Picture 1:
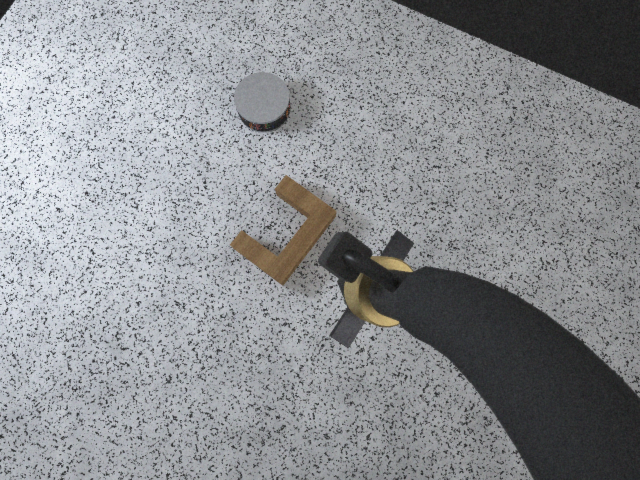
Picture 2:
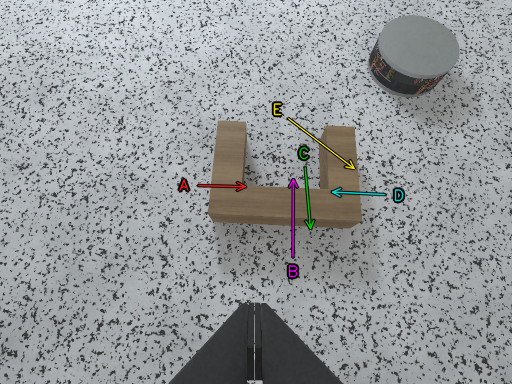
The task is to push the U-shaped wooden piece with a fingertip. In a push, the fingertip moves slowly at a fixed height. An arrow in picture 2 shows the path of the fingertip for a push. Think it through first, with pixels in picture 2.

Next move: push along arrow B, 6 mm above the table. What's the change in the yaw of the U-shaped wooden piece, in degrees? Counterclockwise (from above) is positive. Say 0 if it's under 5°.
Center of mass: (283, 183)
Path: (293, 257) to (293, 179)
Looking along the push, its line passes 11 mm right of the center of mass.
Pushing on the right turns it counterclockwise.
Answer: 16
